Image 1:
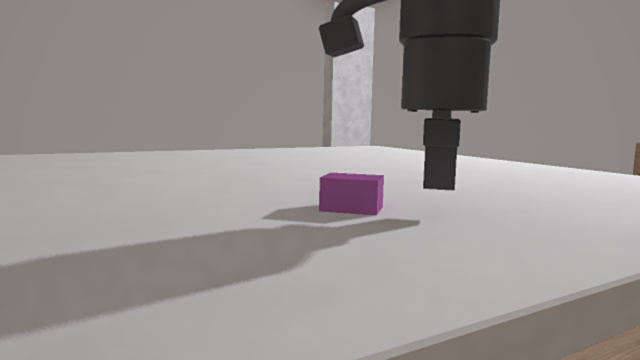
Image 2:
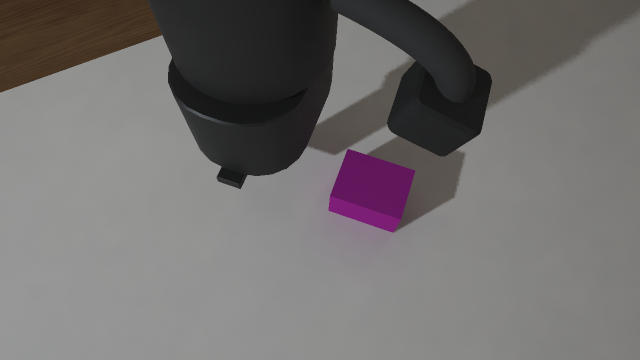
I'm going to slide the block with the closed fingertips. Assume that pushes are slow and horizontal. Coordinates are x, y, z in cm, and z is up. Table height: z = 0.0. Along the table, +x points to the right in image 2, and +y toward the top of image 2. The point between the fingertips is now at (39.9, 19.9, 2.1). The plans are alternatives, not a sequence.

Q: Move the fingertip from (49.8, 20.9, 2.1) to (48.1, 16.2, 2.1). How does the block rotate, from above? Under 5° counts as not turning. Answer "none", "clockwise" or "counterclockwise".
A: clockwise

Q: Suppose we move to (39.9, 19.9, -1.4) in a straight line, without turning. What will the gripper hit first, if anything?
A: The table

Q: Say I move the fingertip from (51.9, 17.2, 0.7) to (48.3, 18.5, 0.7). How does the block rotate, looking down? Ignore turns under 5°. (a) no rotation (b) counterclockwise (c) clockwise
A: b

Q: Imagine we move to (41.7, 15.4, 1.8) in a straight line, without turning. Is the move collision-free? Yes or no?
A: Yes

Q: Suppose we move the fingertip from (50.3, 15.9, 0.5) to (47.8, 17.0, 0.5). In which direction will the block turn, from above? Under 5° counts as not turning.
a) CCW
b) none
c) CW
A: b

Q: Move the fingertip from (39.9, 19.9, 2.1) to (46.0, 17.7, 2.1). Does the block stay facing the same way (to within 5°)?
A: Yes.

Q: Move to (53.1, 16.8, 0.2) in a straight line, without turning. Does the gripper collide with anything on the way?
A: Yes.

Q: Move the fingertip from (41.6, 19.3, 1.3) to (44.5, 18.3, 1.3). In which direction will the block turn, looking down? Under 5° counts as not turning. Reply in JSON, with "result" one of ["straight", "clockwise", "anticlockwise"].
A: {"result": "straight"}

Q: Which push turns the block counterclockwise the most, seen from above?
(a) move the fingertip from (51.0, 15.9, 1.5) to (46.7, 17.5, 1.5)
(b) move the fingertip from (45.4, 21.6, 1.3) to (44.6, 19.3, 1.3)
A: (b)

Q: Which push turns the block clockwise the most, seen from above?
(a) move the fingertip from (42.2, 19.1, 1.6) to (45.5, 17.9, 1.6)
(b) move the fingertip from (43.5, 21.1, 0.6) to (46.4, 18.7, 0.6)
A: (b)

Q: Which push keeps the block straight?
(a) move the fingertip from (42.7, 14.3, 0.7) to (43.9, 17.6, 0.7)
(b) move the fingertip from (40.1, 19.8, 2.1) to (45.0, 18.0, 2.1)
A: (b)

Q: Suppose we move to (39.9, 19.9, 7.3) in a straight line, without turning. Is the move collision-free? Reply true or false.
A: true

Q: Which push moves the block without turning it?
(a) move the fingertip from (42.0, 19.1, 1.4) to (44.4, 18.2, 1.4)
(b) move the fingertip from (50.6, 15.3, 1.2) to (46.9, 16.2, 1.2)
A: (a)
